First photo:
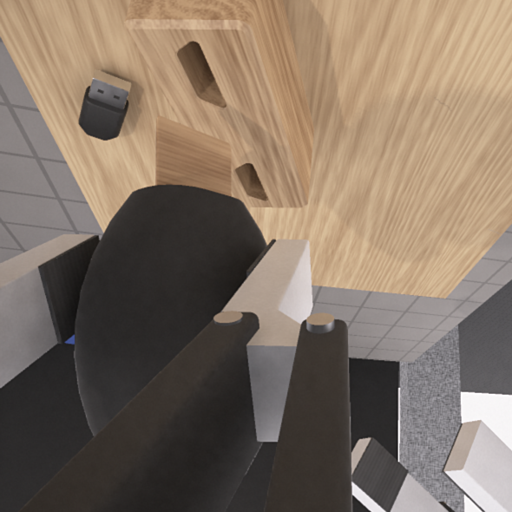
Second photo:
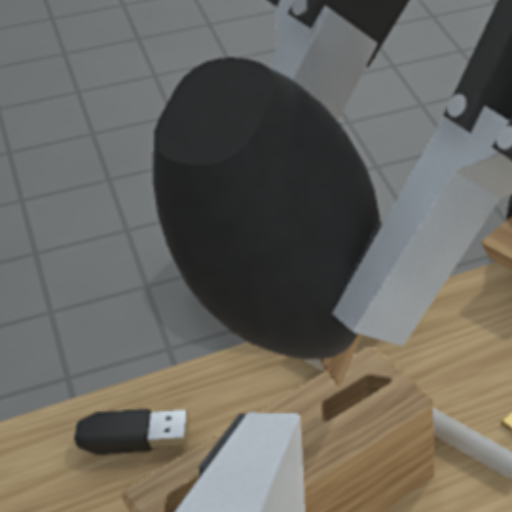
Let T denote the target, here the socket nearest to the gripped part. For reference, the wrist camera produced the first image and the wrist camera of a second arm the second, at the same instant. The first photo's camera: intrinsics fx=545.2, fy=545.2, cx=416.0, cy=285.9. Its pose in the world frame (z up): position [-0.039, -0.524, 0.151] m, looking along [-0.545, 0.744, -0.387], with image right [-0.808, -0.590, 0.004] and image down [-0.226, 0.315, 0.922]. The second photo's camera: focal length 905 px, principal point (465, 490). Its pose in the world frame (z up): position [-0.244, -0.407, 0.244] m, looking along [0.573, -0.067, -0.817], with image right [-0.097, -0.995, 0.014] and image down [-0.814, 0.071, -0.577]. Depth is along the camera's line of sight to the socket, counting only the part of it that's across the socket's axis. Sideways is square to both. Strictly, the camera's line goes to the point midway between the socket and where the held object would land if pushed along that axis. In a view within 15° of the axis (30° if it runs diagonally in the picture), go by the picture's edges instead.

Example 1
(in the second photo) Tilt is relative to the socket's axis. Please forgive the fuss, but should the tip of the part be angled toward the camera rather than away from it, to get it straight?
Yes
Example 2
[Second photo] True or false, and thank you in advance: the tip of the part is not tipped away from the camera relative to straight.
False
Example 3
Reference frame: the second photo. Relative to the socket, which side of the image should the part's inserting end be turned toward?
Left
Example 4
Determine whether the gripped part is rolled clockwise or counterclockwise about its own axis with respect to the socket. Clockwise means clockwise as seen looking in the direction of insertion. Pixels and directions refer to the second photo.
Counterclockwise
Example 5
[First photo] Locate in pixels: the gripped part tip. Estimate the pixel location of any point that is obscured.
(190, 132)
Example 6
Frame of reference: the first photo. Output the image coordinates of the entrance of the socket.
(200, 78)
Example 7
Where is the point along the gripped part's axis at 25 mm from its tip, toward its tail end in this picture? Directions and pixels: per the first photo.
(189, 224)
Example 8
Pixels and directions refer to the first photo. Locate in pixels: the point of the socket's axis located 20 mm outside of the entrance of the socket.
(189, 136)
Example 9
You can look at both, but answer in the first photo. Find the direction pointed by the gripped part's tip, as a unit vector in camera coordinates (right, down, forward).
[-0.05, -0.99, 0.12]
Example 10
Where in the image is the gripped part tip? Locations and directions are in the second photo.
(346, 350)
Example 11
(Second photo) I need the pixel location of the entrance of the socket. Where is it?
(351, 394)
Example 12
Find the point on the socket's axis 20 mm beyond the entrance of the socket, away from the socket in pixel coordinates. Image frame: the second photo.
(345, 347)
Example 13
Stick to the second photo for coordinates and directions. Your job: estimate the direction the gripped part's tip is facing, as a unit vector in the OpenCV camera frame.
[0.16, 0.38, 0.91]
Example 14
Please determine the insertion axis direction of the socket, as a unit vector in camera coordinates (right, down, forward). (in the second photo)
[-0.01, 0.58, 0.82]
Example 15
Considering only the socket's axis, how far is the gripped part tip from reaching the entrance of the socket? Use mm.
18.7 mm
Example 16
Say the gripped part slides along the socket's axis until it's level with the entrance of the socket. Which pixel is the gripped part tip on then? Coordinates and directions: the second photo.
(351, 394)
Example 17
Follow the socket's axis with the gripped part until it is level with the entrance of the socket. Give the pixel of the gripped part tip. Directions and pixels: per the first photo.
(200, 78)
